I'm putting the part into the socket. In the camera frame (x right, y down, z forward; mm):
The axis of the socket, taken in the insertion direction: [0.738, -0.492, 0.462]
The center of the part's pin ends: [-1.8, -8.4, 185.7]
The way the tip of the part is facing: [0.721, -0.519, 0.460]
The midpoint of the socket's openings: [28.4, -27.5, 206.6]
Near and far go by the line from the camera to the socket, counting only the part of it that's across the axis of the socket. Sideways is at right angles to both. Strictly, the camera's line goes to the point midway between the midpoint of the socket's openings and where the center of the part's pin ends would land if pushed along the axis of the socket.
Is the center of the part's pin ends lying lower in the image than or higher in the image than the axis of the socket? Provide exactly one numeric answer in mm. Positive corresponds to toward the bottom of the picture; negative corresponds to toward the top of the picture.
-1.0

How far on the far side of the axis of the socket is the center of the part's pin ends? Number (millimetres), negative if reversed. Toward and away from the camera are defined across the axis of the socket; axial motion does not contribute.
-2.0

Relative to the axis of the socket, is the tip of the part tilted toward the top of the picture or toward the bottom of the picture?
Up
